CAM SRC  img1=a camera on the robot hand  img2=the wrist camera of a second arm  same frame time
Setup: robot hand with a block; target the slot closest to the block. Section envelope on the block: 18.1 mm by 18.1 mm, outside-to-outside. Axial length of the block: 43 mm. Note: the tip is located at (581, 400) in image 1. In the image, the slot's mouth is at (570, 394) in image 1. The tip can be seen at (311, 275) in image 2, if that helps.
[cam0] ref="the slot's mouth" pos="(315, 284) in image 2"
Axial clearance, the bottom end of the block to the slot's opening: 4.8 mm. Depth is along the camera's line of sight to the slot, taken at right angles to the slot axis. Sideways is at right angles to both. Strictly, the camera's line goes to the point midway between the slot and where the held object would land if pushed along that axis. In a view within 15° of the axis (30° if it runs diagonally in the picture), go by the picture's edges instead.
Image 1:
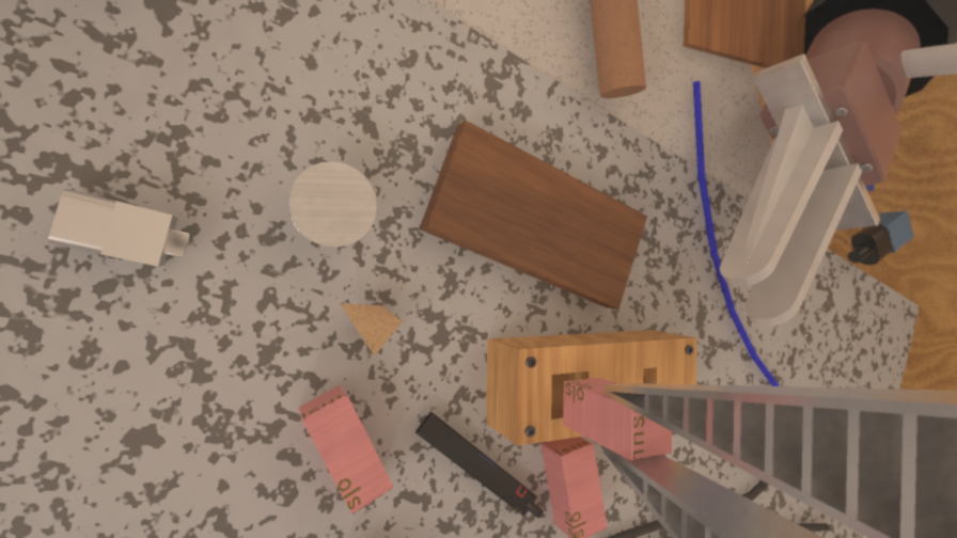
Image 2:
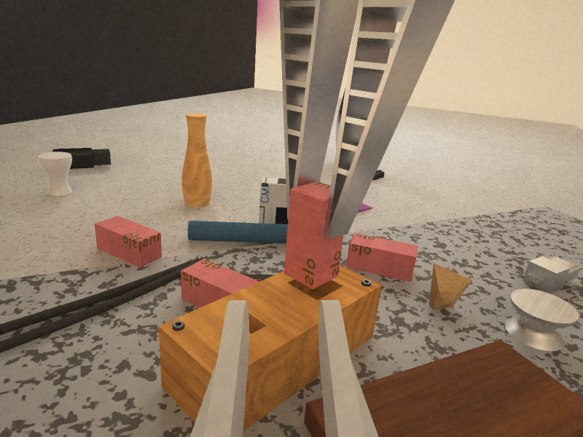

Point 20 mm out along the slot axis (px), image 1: (599, 407)
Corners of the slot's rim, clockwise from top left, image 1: (551, 374), (589, 371), (588, 414), (551, 419)
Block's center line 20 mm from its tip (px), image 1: (611, 413)
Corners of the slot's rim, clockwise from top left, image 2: (287, 282), (313, 270), (343, 286), (317, 300)
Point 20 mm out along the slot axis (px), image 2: (319, 247)
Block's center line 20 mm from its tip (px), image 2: (315, 237)
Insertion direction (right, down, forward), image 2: [-0.07, 0.93, 0.37]
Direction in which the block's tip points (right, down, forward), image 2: [-0.07, 0.93, 0.37]
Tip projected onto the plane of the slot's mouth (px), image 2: (310, 284)
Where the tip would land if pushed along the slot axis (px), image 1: (574, 397)
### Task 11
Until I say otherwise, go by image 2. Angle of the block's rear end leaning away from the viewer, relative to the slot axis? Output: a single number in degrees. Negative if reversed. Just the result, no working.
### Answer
0
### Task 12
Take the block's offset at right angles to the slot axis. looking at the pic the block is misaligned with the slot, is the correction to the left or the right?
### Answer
to the right
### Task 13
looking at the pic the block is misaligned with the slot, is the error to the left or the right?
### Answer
to the left
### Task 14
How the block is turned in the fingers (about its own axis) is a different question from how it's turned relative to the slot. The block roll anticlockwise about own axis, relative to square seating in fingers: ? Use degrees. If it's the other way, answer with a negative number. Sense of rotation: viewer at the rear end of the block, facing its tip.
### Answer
0
